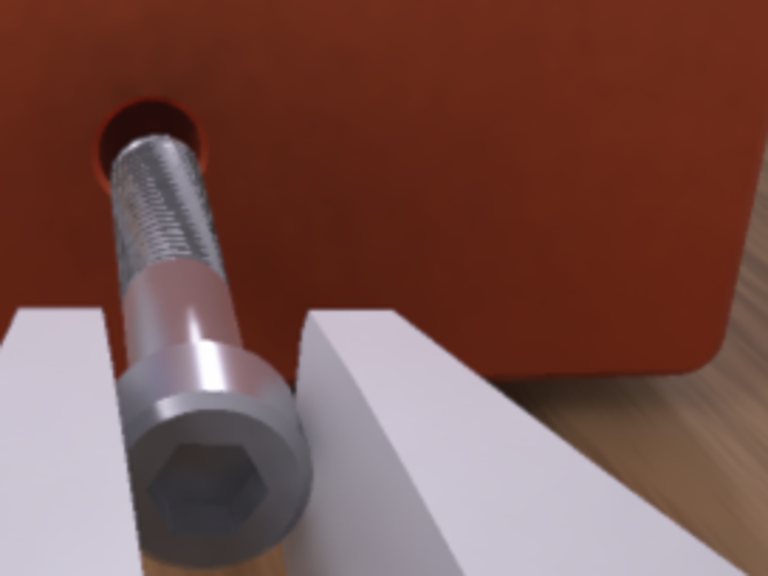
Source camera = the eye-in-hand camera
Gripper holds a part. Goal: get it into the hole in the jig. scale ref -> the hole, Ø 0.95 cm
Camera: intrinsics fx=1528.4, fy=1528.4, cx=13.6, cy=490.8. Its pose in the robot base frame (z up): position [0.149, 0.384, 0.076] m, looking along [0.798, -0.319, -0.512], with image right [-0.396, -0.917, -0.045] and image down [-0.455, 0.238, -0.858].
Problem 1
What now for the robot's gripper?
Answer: Shift the part 1 mm further from the camera. Then push it straight in.
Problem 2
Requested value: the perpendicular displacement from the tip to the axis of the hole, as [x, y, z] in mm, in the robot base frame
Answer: [0.0, 0.1, -0.5]
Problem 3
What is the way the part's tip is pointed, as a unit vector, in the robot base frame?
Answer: [0.91, -0.42, 0.01]
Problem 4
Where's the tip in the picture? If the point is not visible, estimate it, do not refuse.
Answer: [155, 178]
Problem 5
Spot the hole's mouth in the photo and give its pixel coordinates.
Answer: [149, 153]
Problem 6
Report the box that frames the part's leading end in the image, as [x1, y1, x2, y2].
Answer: [111, 135, 199, 219]
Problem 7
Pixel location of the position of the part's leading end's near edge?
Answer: [149, 136]
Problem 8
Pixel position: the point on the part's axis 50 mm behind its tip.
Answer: [204, 475]
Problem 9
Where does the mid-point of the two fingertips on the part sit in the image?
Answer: [194, 426]
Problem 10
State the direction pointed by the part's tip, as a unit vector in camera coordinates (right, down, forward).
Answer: [0.02, -0.52, 0.85]
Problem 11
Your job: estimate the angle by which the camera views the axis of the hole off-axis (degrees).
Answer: 19°
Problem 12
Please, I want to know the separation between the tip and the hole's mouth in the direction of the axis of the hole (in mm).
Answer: 8 mm
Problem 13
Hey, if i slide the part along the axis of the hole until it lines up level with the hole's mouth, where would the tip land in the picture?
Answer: [150, 147]
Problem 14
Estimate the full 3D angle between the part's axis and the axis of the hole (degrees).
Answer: 1°
